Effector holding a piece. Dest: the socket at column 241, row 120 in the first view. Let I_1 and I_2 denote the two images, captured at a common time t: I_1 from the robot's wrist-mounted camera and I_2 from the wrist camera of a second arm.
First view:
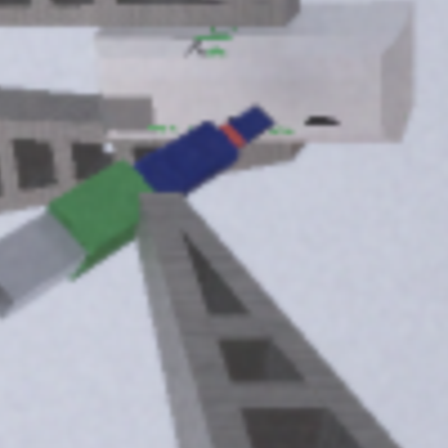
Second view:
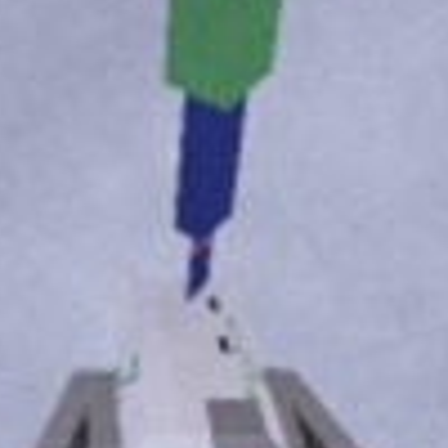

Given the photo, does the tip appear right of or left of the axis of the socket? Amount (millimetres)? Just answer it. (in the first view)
Right, 2.5 mm
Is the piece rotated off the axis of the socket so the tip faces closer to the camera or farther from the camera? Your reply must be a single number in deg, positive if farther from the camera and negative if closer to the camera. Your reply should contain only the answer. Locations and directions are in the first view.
-11
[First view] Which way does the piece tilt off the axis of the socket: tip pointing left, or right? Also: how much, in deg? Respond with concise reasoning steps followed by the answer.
Tip at [265, 114]
50 mm back along its center line: [19, 268]
If it were straight, that would be at [160, 298]
The difference has a component of 140.2 px left
At about 8.96 px/mm, that's 140.2 / 8.96 = 15.6 mm
Its rear end leans asin(15.6 / 50) = 18° that way, so its tip points right
=> Right, 18°
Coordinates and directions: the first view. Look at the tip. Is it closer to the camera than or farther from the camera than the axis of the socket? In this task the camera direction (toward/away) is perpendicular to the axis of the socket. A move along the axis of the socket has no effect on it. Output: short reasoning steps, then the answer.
The first view: tip at [265, 114], socket at [241, 120]
The second view: tip at [196, 292], socket at [223, 344]
Let g be the gap along the axis, d the offset away from the first view's camera, and s the offset to the right in the first view
s ≈ 2.5 mm
In the first view it looks -2.3 mm out along the axis: 0.46 g + 0.89 d - 0.01 s = -2.3
In the second view it looks 5.8 mm out along the axis: 0.9 g - 0.17 d + 0.4 s = 5.8
Solving: g = 4.4 mm, d = -4.8 mm
=> Closer
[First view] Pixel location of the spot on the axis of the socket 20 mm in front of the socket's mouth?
[204, 181]
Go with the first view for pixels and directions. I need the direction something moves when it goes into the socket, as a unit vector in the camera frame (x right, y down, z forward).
[0.44, -0.47, 0.76]
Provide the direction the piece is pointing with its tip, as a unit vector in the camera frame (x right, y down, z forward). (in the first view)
[0.73, -0.41, 0.55]
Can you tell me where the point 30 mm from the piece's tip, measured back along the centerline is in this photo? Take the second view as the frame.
[218, 70]
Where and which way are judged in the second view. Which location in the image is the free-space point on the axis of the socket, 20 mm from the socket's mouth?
[235, 174]
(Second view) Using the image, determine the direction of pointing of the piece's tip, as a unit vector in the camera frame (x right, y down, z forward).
[0.04, 0.64, 0.77]
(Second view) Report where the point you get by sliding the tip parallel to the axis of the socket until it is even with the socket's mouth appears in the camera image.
[194, 327]
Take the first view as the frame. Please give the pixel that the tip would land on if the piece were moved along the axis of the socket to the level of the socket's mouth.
[272, 101]
